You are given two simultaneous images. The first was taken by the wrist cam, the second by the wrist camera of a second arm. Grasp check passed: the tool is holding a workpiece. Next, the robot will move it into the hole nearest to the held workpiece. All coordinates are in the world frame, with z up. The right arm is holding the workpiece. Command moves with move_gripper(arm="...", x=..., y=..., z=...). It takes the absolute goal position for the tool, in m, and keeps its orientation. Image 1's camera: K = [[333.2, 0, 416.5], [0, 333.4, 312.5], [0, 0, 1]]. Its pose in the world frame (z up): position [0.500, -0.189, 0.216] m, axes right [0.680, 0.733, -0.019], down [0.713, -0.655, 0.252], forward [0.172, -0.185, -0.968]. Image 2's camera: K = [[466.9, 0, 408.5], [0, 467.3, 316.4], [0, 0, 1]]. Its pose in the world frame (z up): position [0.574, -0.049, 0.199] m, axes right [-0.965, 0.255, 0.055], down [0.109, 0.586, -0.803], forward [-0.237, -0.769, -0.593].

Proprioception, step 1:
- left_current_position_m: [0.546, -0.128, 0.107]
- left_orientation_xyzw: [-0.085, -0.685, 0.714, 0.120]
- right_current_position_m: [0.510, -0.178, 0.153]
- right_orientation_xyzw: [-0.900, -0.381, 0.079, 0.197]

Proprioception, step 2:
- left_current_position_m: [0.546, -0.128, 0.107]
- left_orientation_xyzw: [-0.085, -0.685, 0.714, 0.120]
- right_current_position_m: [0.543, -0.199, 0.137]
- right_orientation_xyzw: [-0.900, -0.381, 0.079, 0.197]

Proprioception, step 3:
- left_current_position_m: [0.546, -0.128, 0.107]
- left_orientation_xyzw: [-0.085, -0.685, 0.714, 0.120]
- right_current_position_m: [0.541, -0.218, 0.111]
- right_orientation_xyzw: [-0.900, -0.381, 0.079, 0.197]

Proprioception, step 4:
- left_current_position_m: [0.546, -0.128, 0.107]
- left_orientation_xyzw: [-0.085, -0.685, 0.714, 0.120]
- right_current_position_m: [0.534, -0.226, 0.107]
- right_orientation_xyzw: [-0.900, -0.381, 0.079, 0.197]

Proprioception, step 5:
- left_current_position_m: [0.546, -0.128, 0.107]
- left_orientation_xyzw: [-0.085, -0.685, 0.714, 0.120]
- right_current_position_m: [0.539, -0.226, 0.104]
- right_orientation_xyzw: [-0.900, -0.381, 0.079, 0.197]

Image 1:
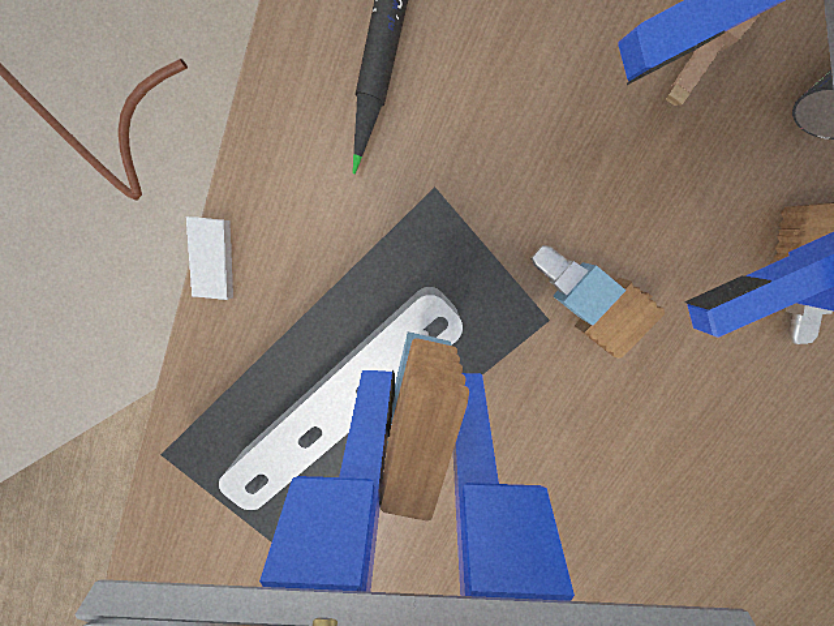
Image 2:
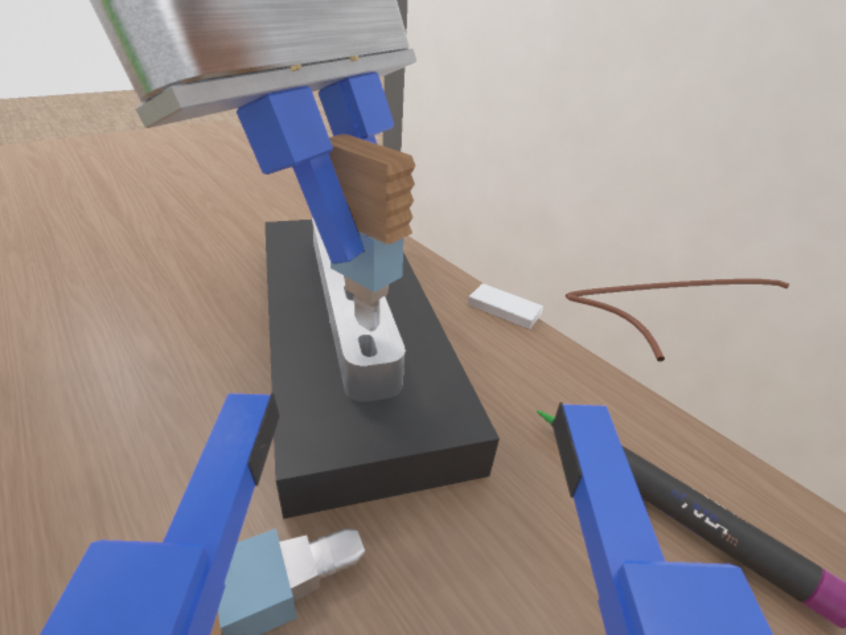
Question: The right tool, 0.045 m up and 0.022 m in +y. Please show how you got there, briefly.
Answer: Now at [0.539, -0.226, 0.104]
Move by [0.000, 0.022, 0.045]
x: 0.539 + 0.000 = 0.539
y: -0.226 + 0.022 = -0.204
z: 0.104 + 0.045 = 0.149
Answer: move_gripper(arm="right", x=0.539, y=-0.204, z=0.149)
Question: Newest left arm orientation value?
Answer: [-0.085, -0.685, 0.714, 0.120]
